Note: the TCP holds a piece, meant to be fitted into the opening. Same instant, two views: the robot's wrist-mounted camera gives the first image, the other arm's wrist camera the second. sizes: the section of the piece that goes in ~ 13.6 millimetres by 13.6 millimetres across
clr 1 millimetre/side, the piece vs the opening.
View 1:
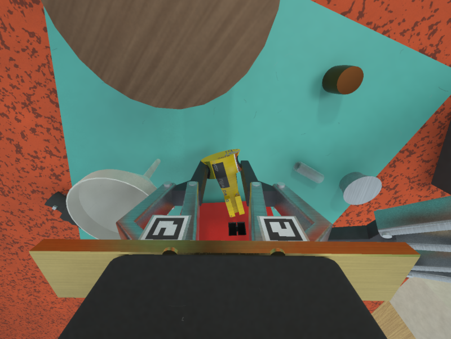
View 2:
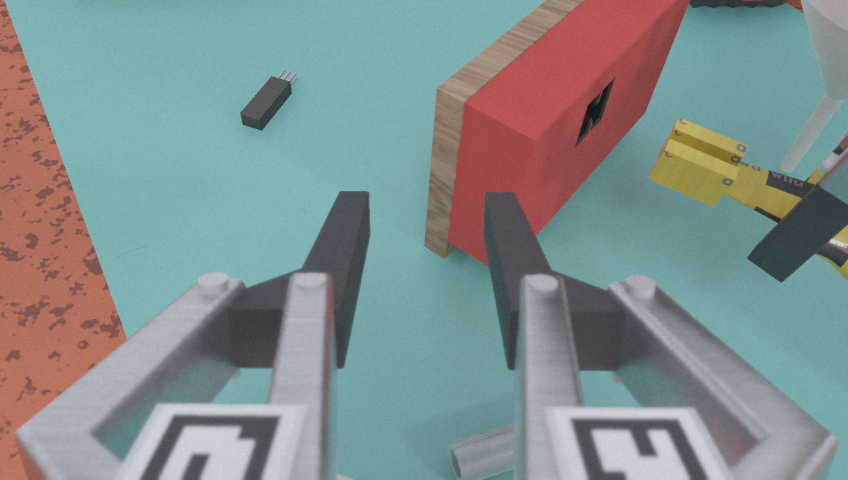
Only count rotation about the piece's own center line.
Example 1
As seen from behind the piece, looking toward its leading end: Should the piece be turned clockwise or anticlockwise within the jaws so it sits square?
Clockwise
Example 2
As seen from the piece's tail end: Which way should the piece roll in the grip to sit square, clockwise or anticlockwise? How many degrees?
Clockwise, 7 degrees
